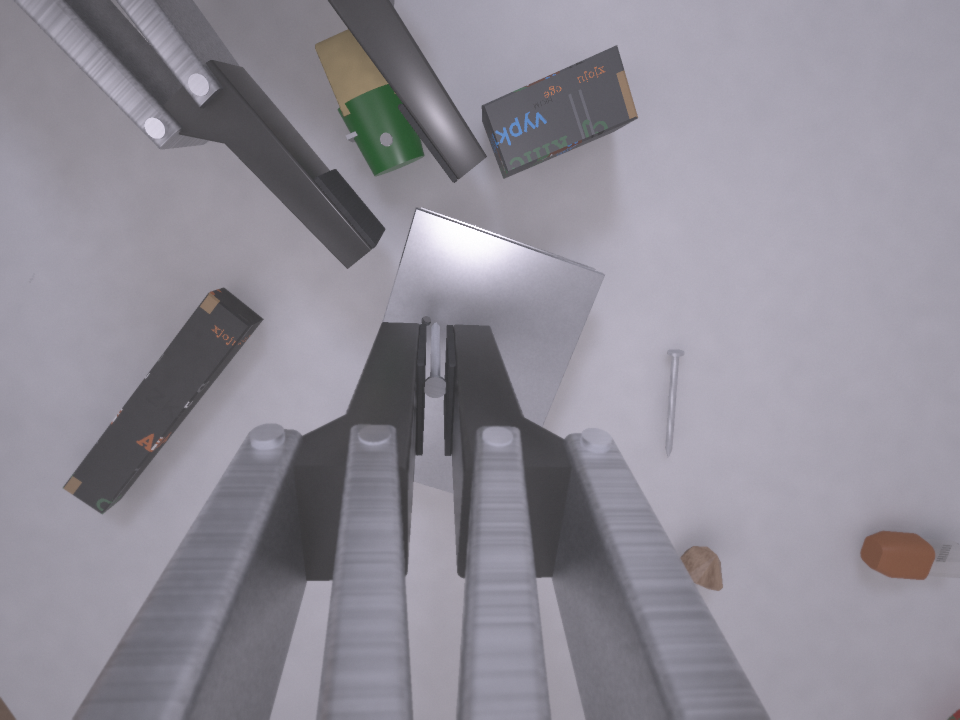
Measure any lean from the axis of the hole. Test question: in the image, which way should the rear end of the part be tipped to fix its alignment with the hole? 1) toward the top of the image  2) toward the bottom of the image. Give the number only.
1
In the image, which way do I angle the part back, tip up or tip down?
Tip down
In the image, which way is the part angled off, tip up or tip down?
Tip up
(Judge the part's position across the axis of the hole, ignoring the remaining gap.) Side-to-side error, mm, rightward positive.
3 mm
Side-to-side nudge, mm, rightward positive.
-3 mm
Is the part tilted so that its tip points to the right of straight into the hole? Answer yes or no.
no
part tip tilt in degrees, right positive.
-5
